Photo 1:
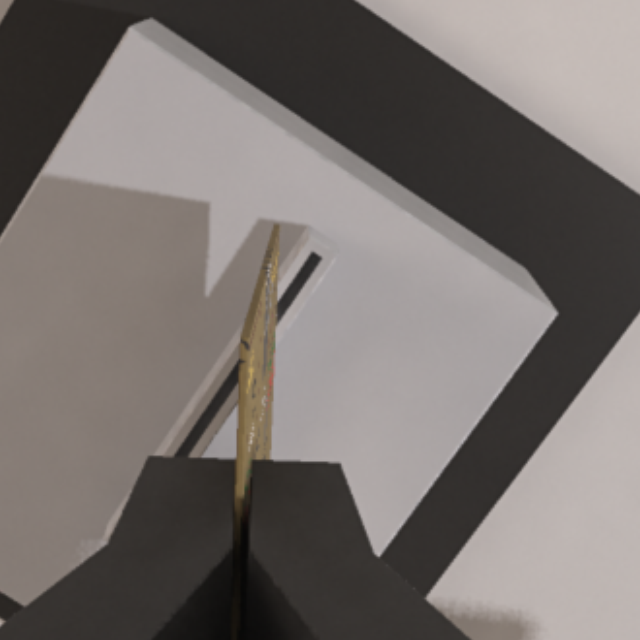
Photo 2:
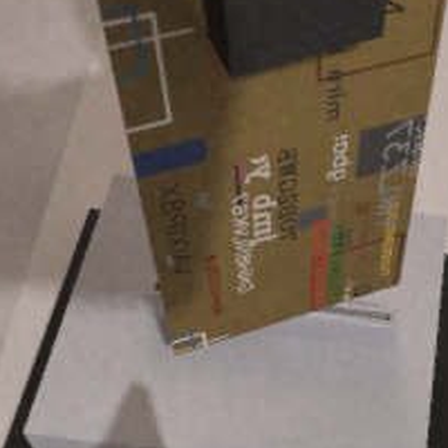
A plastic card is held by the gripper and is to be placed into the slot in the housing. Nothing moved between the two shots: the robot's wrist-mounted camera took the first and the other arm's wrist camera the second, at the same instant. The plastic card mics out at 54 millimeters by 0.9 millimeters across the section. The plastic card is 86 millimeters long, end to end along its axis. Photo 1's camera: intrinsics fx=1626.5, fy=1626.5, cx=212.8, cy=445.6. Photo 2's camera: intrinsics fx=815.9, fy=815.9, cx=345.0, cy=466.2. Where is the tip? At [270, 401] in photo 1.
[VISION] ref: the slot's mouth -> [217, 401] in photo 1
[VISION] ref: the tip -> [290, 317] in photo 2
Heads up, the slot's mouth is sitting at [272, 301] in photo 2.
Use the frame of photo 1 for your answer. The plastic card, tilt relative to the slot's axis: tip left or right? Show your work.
Tip at [270, 401]
50 mm back along its center line: [253, 497]
If it were straight, that would be at [263, 507]
The difference has a component of 11.1 px left
At about 8.16 px/mm, that's 11.1 / 8.16 = 1.4 mm
Its rear end leans asin(1.4 / 50) = 2° that way, so its tip points right
Final answer: right

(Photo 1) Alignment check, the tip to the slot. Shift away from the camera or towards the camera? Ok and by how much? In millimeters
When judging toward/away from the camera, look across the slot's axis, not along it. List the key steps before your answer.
Photo 1: tip at [270, 401], slot at [217, 401]
Photo 2: tip at [290, 317], slot at [272, 301]
Let g be the gap along the axis, d the offset away from photo 1's camera, and s the offset to the right in photo 1
s ≈ 8.0 mm
In photo 1 it looks -1.4 mm out along the axis: 0.26 g + 0.96 d - 0.06 s = -1.4
In photo 2 it looks -3.7 mm out along the axis: 0.62 g - 0.19 d - 0.76 s = -3.7
Solving: g = 3.3 mm, d = -1.8 mm
Final answer: away, 1.8 mm

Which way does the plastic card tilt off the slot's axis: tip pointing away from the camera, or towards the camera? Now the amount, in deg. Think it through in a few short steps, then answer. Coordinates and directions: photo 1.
If it were straight, the plastic card would be seen about 15° from end-on
It's seen about 14° from end-on
Its rear end leans 15 - 14 = 1° towards the camera, so its tip points away from the camera
Final answer: away, 1°

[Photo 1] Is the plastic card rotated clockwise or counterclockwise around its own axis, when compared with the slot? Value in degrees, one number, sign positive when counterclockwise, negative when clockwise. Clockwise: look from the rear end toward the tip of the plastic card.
31
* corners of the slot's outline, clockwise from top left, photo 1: [310, 253], [321, 260], [129, 542], [119, 535]
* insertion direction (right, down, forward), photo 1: [0.05, -0.29, 0.96]
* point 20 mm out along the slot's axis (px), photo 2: [268, 241]
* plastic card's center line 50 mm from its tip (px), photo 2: [288, 130]
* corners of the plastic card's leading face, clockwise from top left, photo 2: [180, 350], [392, 283], [393, 286], [181, 353]
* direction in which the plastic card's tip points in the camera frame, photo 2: [-0.05, 0.48, 0.88]
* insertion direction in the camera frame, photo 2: [-0.04, 0.45, 0.89]
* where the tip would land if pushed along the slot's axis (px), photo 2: [290, 326]
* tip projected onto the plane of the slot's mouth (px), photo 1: [270, 396]
